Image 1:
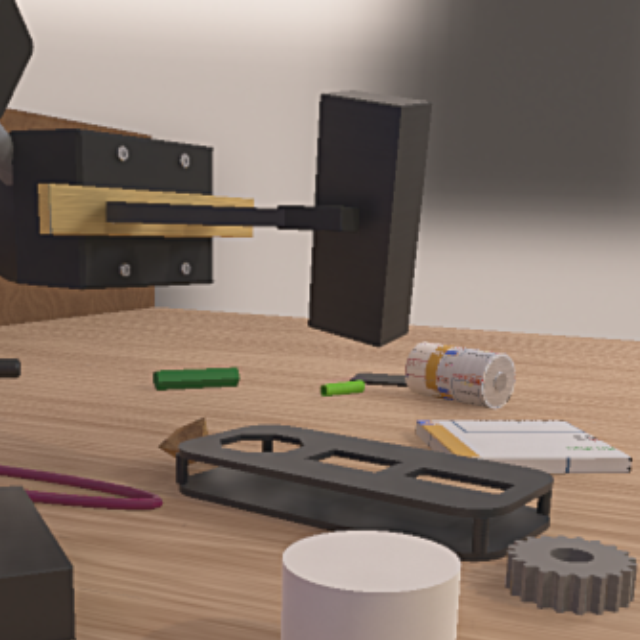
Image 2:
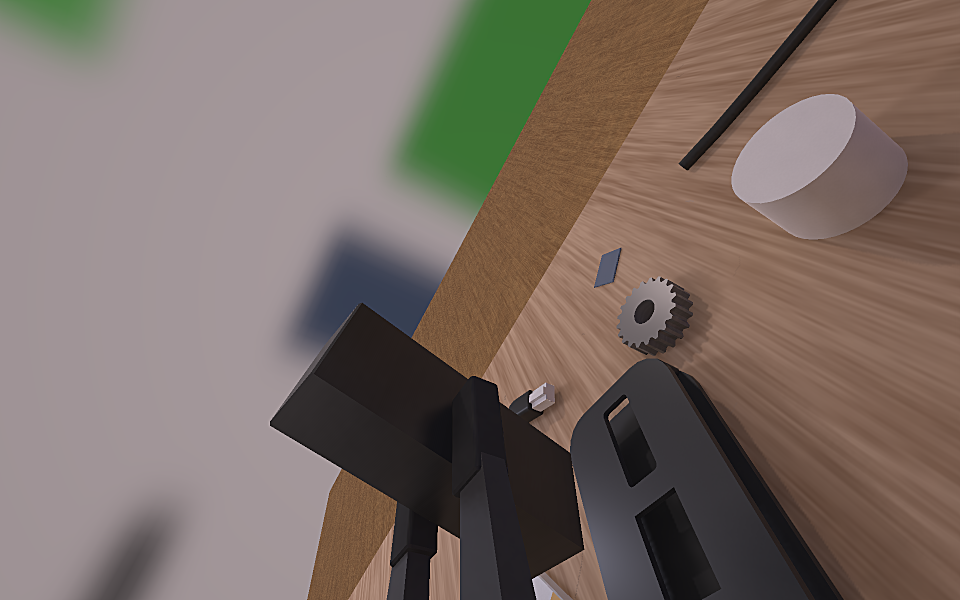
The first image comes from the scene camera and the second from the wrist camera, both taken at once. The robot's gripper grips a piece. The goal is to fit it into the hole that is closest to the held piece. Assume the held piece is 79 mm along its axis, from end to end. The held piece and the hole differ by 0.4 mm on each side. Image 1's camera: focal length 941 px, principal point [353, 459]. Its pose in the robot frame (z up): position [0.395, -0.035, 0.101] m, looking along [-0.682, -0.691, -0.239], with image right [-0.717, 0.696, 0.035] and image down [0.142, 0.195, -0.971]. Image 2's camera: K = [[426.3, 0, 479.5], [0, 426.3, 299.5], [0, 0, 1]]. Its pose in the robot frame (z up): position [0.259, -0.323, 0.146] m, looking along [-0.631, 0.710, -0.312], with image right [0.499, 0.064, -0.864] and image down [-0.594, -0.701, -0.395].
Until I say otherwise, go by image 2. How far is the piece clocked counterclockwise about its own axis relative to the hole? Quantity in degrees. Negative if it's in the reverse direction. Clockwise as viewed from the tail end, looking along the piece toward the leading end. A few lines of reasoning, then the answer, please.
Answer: Across its leading end, its midline runs from [530, 526] to [576, 497]
Matched to the hole, that would run from [530, 526] to [576, 498]
So it's rolled about 1° counterclockwise
Answer: 1

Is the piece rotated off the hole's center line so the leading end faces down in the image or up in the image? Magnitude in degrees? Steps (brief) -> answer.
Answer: Leading end at [553, 512]
50 mm back along its center line: [414, 420]
If it were straight, that would be at [392, 465]
The difference has a component of 48.5 px up in the image
At about 4.18 px/mm, that's 48.5 / 4.18 = 11.6 mm
Its tail end leans asin(11.6 / 50) = 13° that way, so its leading end points down in the image
Answer: down, 13 deg
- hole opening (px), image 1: [353, 460]
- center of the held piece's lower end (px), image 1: [357, 331]
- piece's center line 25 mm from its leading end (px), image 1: [363, 263]
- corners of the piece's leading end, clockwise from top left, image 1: [309, 327], [338, 315], [406, 334], [379, 348]
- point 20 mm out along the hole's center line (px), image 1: [355, 407]
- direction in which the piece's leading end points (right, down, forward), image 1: [-0.07, 0.89, 0.46]
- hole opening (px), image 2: [672, 548]
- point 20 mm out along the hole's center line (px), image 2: [625, 534]
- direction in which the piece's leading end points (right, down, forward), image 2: [0.76, 0.60, 0.25]
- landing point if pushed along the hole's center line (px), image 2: [672, 548]
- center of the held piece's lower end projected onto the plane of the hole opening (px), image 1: [353, 460]
